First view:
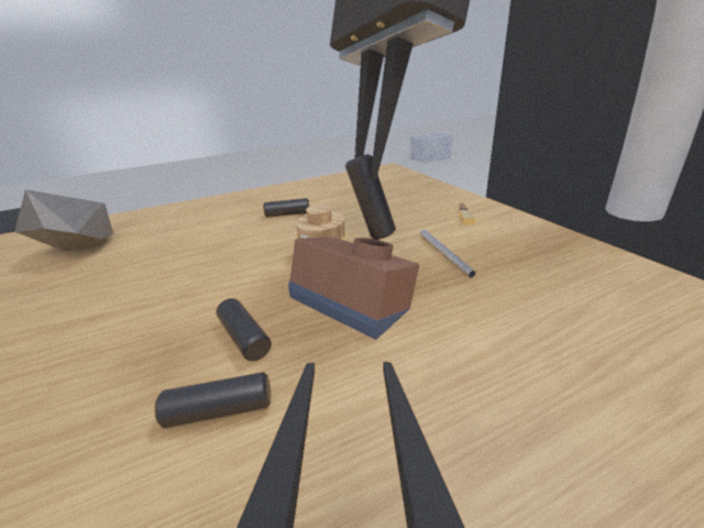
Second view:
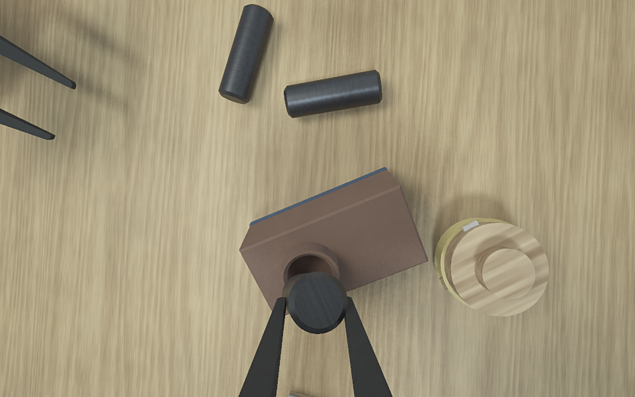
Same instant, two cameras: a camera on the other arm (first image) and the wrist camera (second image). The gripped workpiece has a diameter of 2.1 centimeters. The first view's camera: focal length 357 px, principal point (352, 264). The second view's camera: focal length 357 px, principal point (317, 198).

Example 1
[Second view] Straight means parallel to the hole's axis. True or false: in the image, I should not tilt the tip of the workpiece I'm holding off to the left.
True

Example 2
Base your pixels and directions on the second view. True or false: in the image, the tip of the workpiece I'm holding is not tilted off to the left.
False

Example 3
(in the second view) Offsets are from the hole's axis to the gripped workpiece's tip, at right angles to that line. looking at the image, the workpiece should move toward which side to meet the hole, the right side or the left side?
the right side

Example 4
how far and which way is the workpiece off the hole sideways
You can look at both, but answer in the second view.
3.6 mm left

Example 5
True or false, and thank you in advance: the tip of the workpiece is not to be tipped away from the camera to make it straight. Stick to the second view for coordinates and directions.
True

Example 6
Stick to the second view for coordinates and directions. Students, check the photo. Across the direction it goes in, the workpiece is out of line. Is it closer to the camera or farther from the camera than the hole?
Farther
